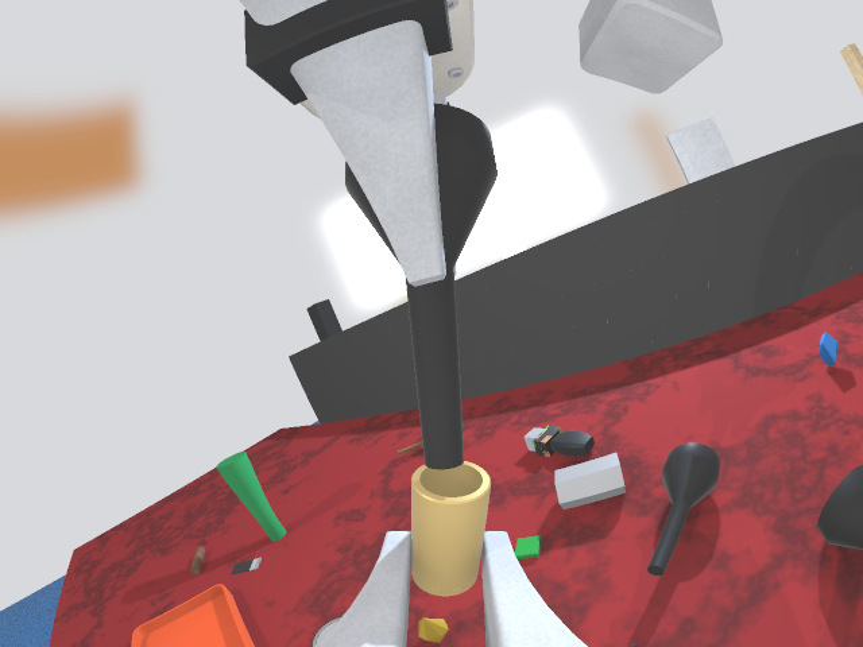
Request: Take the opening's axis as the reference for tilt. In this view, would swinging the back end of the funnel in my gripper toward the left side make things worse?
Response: Yes

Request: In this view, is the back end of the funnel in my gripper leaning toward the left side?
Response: Yes

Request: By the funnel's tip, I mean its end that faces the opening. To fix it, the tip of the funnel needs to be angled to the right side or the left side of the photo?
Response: It needs to be angled to the left side.

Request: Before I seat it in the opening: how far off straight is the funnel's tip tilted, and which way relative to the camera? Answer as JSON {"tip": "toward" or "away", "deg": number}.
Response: {"tip": "toward", "deg": 12.4}

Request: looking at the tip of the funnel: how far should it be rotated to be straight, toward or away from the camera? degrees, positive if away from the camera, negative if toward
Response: +12.4°

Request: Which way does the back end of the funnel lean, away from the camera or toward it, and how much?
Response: Away from the camera, 12.4 degrees.

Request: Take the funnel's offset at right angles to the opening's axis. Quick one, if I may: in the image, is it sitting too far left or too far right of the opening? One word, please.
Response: left

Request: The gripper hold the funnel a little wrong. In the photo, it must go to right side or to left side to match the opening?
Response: Right side
